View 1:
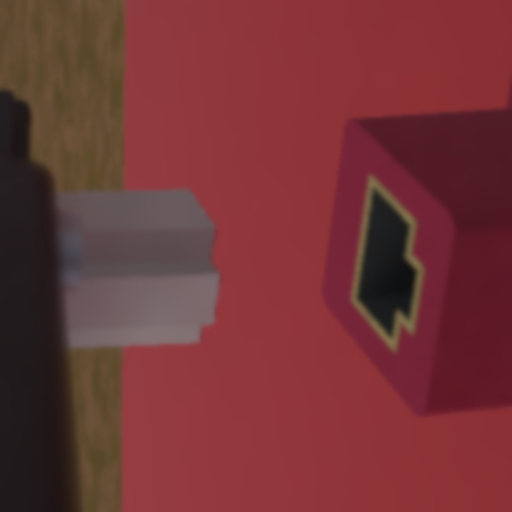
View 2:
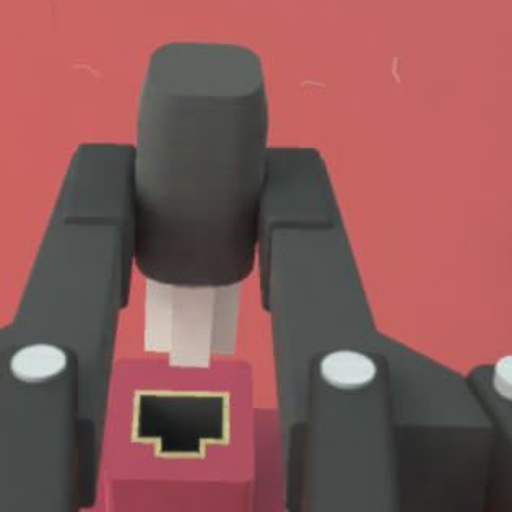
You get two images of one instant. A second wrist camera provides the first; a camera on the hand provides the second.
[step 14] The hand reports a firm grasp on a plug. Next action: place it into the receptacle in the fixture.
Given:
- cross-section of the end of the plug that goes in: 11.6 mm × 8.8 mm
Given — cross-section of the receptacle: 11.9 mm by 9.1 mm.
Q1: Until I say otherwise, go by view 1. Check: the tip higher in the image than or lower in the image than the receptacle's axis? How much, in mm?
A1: higher, 1.1 mm
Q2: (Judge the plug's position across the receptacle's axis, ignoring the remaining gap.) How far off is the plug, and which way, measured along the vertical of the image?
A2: 1.1 mm toward the top
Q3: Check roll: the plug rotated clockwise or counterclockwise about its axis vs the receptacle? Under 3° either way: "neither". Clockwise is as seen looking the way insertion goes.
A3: neither
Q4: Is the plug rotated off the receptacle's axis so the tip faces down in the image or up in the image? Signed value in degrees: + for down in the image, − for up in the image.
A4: 3
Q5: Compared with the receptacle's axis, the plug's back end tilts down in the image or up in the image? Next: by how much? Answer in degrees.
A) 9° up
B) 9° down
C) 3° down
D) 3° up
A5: D
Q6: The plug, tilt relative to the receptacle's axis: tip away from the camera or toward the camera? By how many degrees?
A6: toward, 1°
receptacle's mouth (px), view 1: [383, 262]
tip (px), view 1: [196, 265]
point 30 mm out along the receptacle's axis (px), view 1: [65, 289]
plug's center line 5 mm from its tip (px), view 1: [142, 267]
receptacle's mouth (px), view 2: [181, 417]
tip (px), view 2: [189, 334]
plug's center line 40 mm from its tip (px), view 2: [203, 96]
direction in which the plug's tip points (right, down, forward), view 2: [-0.05, 0.81, 0.59]
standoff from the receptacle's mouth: 17.7 mm
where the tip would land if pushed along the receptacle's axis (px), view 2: [188, 414]
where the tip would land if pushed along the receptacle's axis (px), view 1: [381, 250]
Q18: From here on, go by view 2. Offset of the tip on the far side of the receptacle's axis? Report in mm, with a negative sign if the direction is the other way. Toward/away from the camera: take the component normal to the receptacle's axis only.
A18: 0.5
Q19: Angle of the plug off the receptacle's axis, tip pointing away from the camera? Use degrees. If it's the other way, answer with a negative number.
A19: -2
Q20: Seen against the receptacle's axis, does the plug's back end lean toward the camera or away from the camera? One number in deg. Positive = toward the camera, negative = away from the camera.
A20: -2
